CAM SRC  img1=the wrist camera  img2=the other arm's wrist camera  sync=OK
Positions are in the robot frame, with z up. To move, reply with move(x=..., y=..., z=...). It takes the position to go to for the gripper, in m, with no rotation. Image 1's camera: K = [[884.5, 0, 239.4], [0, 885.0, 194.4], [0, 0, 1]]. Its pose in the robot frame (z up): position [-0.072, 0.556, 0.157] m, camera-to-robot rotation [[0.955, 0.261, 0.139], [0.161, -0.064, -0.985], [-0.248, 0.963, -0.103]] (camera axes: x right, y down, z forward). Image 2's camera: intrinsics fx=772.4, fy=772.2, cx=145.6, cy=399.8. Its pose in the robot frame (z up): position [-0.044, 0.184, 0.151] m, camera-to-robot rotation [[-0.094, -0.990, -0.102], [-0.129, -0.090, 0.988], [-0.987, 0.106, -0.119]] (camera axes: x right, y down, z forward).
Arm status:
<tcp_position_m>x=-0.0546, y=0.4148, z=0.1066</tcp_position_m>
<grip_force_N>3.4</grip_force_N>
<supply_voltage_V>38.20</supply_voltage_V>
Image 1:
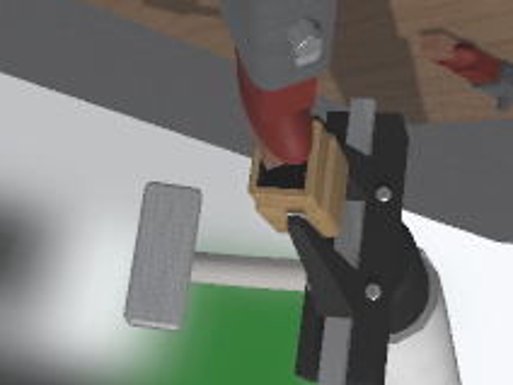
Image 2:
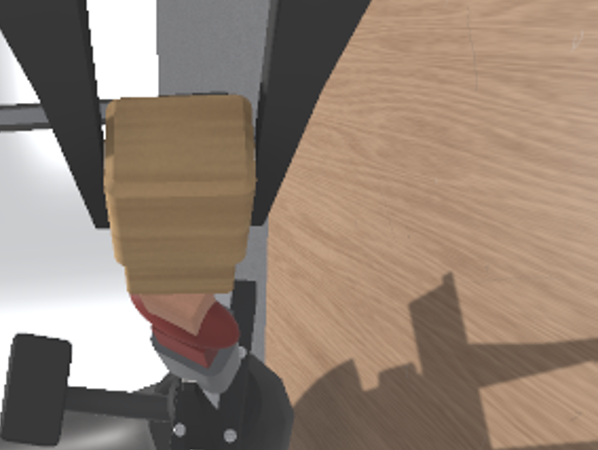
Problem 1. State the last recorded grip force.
3.4 N

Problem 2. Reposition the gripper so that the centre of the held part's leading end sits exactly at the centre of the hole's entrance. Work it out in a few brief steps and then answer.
Now at x=-0.0546, y=0.4148, z=0.1066
Move by x=0.0057, y=-0.0142, z=0.0010
x: -0.0546 + 0.0057 = -0.0489
y: 0.4148 - 0.0142 = 0.4006
z: 0.1066 + 0.0010 = 0.1076
Answer: move(x=-0.0489, y=0.4006, z=0.1076)
